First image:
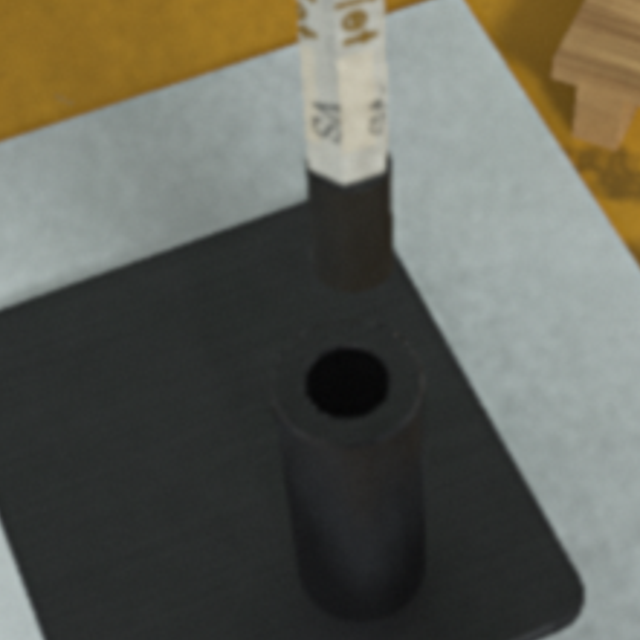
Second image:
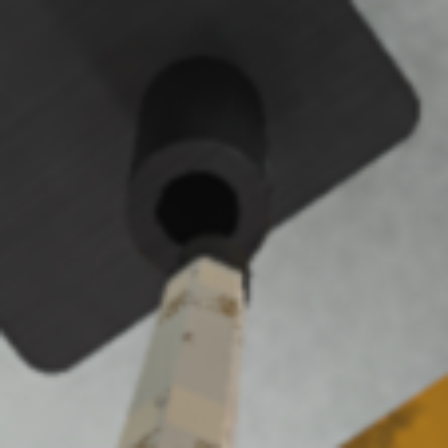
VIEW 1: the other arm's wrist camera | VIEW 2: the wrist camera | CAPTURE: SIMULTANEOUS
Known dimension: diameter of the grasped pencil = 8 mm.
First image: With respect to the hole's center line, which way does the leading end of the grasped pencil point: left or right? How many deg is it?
Left, 1°
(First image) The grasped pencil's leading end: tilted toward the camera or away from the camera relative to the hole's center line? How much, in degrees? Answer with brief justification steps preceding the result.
If it were straight, the grasped pencil would be seen about 36° from end-on
It's seen about 46° from end-on
Its tail end leans 46 - 36 = 10° away from the camera, so its leading end points toward the camera
Answer: Toward, 10°
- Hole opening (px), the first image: (347, 380)
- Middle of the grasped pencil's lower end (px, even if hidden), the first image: (353, 270)
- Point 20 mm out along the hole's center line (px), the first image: (338, 271)
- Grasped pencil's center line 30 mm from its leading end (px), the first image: (341, 18)
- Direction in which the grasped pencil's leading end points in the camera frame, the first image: [-0.02, 0.67, 0.74]
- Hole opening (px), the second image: (198, 212)
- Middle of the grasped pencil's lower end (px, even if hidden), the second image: (212, 271)
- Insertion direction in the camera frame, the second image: [0.00, -0.27, 0.96]
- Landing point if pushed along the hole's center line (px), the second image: (212, 213)
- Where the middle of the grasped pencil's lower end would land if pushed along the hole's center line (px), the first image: (361, 384)
